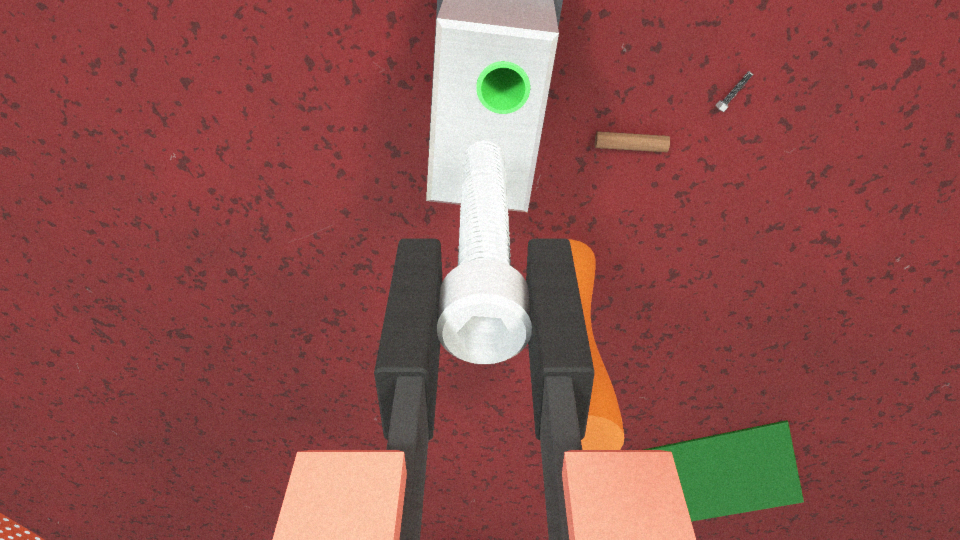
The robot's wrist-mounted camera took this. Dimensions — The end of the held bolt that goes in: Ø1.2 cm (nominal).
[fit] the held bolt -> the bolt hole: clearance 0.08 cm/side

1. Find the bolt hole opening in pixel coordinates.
(503, 89)
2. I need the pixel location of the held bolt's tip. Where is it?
(484, 158)
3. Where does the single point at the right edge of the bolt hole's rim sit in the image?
(525, 90)
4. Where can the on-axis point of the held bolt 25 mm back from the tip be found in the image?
(484, 204)
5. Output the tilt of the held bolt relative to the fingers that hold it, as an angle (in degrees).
0
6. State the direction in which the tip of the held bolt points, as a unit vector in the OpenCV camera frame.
[0.00, -0.60, 0.80]
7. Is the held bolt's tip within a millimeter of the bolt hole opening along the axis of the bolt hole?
no
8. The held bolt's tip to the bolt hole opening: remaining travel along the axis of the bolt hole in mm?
24 mm
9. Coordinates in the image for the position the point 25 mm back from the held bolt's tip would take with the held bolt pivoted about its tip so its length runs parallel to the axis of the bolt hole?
(480, 205)
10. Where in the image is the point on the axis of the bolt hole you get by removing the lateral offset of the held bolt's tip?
(501, 123)
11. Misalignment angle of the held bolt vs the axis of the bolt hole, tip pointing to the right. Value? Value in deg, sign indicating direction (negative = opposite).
-2
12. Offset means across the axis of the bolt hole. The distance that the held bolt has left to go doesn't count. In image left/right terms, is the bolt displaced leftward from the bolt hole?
Yes
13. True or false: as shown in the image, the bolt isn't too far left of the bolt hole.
False
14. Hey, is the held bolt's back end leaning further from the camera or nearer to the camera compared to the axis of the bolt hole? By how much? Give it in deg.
0°
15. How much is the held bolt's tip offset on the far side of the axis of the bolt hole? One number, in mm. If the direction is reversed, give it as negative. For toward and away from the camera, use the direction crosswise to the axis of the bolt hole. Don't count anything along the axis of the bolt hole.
11
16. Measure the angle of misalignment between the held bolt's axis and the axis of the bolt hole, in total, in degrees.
3
